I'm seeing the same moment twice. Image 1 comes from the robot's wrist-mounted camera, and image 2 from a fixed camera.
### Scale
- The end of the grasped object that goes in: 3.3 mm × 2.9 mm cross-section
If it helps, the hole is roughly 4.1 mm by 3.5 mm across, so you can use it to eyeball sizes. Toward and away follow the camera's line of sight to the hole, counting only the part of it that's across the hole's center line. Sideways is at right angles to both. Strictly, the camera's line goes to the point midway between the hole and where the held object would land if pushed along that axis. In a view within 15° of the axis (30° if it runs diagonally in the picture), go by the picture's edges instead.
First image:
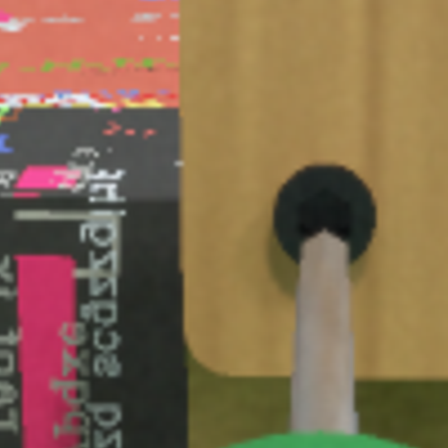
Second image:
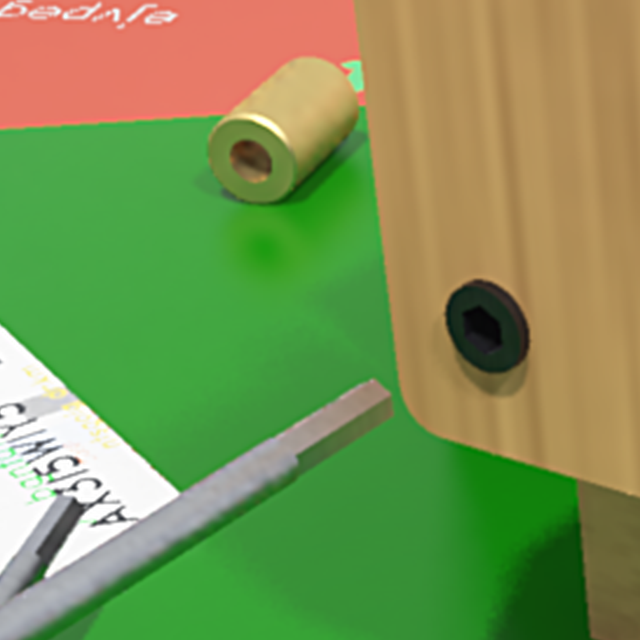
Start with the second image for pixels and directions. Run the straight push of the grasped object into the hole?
Yes. It's lined up and straight, so slide it straight in.
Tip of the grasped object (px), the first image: [324, 256]
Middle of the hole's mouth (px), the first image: [324, 219]
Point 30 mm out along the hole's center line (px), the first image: [323, 317]
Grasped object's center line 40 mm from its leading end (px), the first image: [322, 413]
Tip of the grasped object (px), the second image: [378, 399]
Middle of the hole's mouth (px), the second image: [482, 330]
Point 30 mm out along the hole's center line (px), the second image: [190, 515]
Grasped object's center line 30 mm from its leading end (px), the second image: [59, 600]
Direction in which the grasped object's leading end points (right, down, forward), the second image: [0.57, -0.43, 0.71]
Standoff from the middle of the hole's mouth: 12 mm
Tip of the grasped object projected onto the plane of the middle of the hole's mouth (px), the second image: [483, 332]
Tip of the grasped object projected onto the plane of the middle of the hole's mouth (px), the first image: [325, 222]
